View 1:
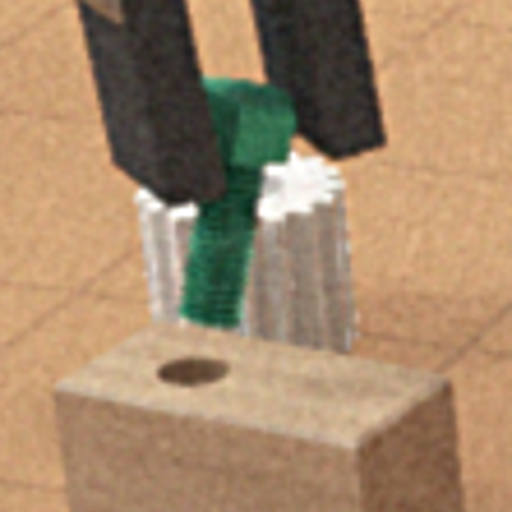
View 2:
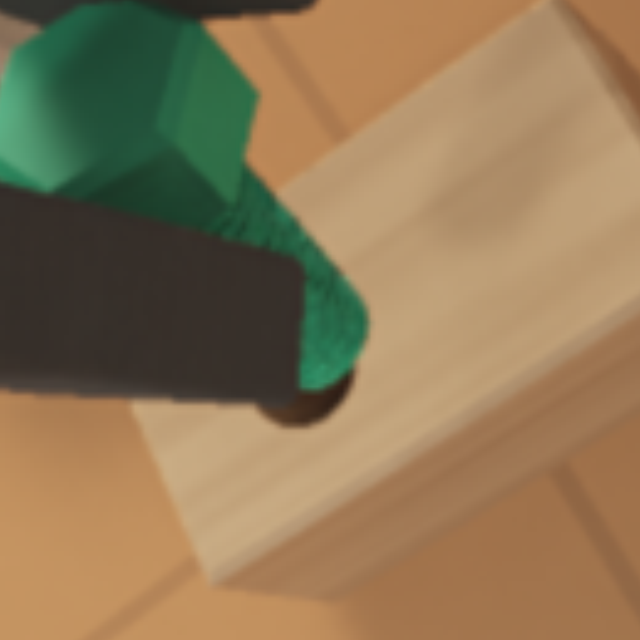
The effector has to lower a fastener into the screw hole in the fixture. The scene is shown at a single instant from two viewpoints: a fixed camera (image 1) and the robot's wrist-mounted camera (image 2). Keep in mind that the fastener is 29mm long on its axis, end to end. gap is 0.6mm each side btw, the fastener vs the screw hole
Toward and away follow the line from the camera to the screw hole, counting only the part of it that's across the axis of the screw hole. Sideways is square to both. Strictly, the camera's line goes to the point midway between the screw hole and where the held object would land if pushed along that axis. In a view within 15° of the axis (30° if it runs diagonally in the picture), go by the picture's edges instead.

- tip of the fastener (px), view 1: (208, 319)
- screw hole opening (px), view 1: (193, 371)
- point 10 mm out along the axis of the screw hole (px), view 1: (184, 296)
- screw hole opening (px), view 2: (299, 364)
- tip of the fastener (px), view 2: (316, 336)
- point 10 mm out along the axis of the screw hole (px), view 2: (226, 338)
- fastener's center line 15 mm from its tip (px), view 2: (207, 219)
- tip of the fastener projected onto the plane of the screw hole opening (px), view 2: (380, 361)
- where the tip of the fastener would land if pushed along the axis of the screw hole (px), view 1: (217, 388)

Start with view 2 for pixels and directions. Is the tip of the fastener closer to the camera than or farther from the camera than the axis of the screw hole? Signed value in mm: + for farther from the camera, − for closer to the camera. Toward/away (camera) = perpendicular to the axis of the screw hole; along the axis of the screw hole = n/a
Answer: -5.9

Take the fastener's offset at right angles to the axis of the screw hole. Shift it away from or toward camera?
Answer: Away

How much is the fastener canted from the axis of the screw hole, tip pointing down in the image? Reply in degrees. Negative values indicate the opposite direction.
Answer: 15.6

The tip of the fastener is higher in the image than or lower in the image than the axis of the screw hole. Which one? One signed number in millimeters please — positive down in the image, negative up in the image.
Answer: -2.2

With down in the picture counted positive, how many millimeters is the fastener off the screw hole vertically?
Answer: -2.2 mm

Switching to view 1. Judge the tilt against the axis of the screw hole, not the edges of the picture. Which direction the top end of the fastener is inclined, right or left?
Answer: It is inclined to the right.

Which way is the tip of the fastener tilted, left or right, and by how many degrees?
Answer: Left, 15.2 degrees
